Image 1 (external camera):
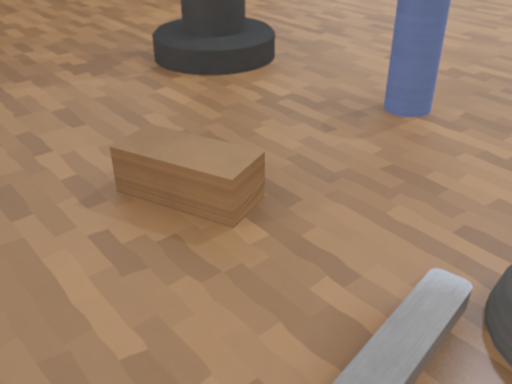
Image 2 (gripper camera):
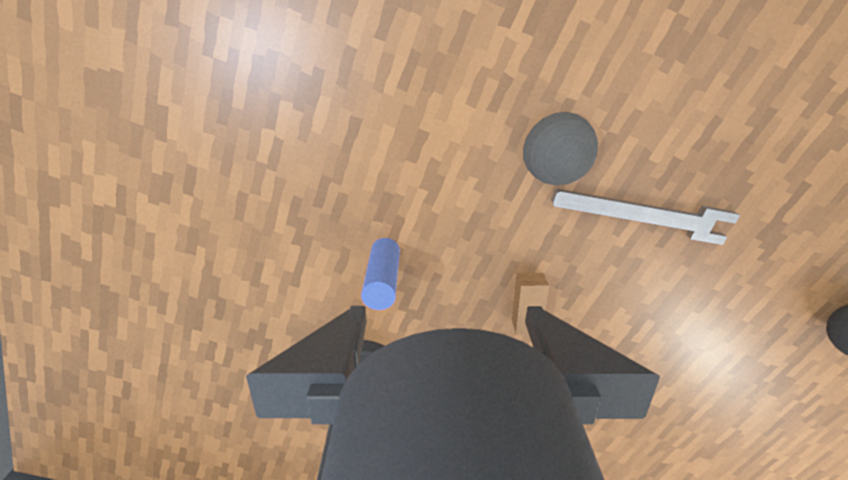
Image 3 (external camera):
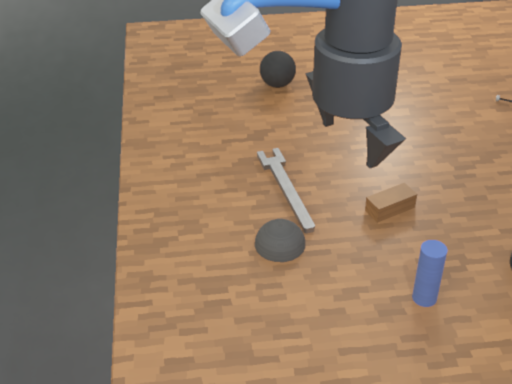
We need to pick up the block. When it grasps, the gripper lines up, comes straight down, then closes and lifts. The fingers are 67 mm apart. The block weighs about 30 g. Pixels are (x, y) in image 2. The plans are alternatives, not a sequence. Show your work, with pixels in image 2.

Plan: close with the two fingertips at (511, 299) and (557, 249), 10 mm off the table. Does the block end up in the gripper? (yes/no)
Way in: clear.
The fingers overlap it by 12 mm from their tips.
They meet a corner or a slope.
That's too steep for friction to hold.
Answer: no

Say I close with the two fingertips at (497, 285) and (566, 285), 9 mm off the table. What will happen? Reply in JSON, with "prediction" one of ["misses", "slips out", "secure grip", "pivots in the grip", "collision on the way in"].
Way in: clear.
The fingers overlap it by 13 mm from their tips.
Width at the pads: 25 mm
Once gripped, the pads press on it head-on.
Weight: about 30 g
Center of mass: (529, 304), 21 mm horizontally from the middle of where it's gripped
The pads can hold that.
Answer: {"prediction": "secure grip"}

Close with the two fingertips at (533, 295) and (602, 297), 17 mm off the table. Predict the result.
Way in: a finger hits the block at (528, 302).
Answer: A finger hits the block on the way in.
